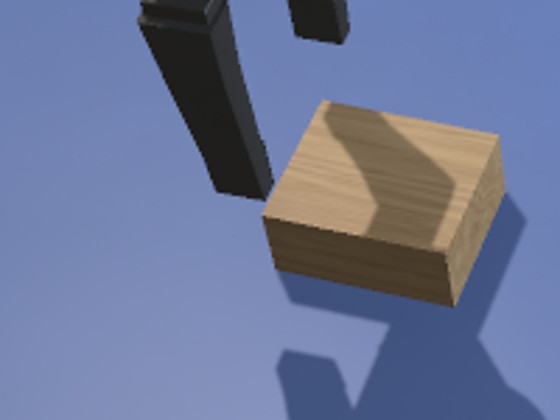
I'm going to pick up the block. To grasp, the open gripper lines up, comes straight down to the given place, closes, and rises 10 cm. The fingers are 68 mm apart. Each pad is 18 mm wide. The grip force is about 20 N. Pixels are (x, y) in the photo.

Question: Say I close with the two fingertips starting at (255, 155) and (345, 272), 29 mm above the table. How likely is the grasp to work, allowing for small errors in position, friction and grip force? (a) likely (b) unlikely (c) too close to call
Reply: b
